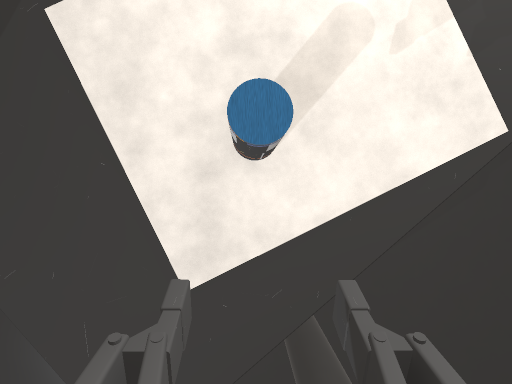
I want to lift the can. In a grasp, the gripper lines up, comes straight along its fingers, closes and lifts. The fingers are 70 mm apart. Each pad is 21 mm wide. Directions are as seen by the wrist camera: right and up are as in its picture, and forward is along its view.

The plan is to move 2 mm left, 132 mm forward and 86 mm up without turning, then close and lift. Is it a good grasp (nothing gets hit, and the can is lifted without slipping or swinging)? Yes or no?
No

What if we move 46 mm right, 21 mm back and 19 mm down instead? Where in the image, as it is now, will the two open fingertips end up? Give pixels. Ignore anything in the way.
(290, 362) and (453, 361)

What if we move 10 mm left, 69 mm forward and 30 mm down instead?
(196, 310) and (296, 310)

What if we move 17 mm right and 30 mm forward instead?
(230, 282) and (351, 283)

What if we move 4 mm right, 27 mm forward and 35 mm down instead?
(206, 346) and (329, 346)
